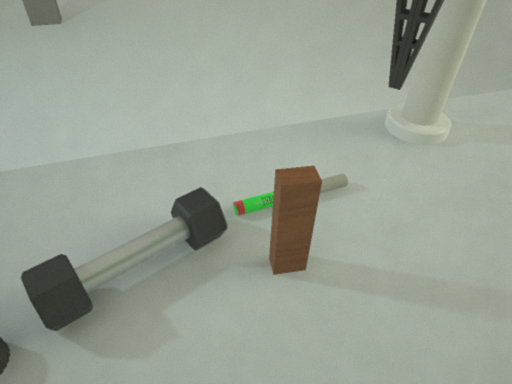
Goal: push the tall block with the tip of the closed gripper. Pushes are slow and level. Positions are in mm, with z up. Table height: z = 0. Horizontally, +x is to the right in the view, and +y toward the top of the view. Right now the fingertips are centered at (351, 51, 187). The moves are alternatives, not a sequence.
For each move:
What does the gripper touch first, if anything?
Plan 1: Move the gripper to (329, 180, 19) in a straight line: Nothing
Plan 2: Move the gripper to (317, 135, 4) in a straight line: The tall block
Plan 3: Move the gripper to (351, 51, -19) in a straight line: The table
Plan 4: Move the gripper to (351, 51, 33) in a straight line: Nothing
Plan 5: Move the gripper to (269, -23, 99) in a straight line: Nothing
